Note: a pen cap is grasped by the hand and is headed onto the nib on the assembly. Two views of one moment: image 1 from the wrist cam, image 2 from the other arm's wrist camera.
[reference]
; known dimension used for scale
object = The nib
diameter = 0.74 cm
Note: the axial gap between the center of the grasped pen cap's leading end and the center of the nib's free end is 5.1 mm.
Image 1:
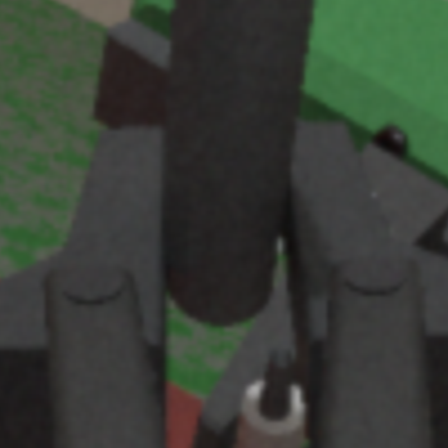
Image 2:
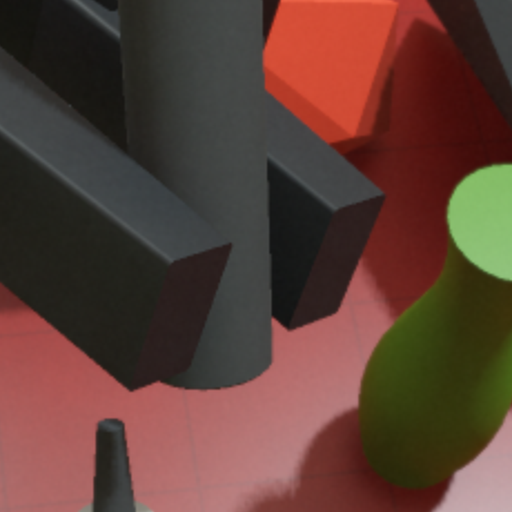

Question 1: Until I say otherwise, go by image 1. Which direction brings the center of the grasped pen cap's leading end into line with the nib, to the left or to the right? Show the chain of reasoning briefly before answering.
Leading end at [219, 284], nib at [281, 357]
Gap along the axis ≈ 5.1 mm
Pushed straight on, it lands at [217, 315]
Its miss has a component of 67.2 px to the left
Scale that way ≈ 10.19 px/mm
Offset = 67.2 / 10.19 = 6.6 mm
Final answer: Right

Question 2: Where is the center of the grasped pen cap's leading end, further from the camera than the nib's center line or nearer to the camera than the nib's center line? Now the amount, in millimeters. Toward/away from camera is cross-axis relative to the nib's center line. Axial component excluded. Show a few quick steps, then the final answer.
Image 1: leading end at [219, 284], nib at [281, 357]
Image 2: leading end at [207, 362], nib at [110, 424]
Let g be the gap along the axis, d the offset away from image 1's camera, and s the offset to the right in image 1
s ≈ -6.6 mm
In image 1 it looks 6.3 mm out along the axis: 0.57 g + 0.82 d + 0.03 s = 6.3
In image 2 it looks 4.5 mm out along the axis: 0.88 g - 0.39 d - 0.26 s = 4.5
Solving: g = 5.1 mm, d = 4.4 mm
Final answer: 4.4 mm further

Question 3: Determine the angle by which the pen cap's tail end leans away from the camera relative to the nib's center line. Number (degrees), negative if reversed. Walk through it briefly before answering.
If it were straight, the pen cap would be seen about 37° from end-on
It's seen about 35° from end-on
Its tail end leans 37 - 35 = 2° nearer to the camera, so its leading end points further from the camera
Final answer: -2
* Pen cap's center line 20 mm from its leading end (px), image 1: [233, 149]
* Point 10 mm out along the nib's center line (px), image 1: [289, 296]
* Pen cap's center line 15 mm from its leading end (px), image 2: [198, 182]
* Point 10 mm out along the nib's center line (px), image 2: [105, 310]
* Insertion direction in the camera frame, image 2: [0.02, 0.90, 0.43]
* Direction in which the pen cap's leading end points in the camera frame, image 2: [0.05, 0.91, 0.42]
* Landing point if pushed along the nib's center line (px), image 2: [208, 420]

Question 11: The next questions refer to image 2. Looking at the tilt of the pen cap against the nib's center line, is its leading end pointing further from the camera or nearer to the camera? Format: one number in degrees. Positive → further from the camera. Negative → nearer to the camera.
-1

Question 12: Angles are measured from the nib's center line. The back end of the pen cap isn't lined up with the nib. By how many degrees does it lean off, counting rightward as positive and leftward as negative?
-2°
